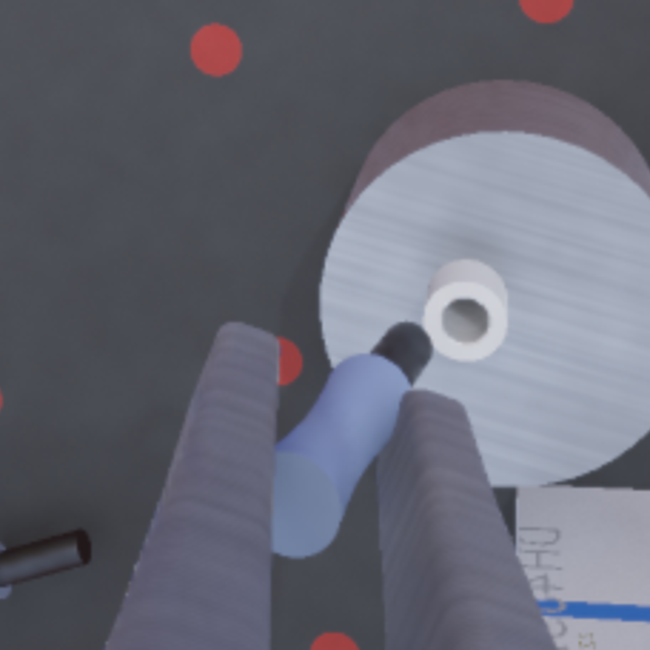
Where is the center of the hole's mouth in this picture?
(465, 321)
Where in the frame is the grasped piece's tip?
(408, 345)
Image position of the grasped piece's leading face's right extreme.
(433, 351)
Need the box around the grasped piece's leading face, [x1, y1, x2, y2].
[384, 320, 433, 370]
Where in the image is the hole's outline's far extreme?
(462, 343)
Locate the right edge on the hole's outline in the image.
(489, 325)
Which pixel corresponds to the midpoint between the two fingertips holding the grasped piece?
(328, 401)
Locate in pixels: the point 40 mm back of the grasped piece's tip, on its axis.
(296, 494)
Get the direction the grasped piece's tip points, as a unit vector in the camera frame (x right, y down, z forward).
[0.31, -0.09, 0.95]
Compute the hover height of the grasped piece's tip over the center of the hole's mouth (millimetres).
20 mm
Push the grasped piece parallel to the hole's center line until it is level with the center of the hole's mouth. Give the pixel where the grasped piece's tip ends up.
(419, 284)
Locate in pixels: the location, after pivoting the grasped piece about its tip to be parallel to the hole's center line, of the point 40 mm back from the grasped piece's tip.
(376, 526)
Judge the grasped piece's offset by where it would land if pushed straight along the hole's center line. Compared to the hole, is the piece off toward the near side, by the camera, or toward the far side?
Toward the near side, 4 mm.
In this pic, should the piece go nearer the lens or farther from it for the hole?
Farther
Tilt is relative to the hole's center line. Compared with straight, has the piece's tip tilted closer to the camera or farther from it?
Farther from the camera.
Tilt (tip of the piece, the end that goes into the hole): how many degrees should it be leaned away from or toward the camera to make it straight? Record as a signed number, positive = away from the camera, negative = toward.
-2°
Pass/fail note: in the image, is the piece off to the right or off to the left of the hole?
Off to the left
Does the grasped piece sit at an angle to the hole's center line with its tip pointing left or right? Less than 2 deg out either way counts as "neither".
right
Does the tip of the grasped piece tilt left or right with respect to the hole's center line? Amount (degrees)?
right, 11 deg
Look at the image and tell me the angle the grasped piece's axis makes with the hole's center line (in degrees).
11 deg
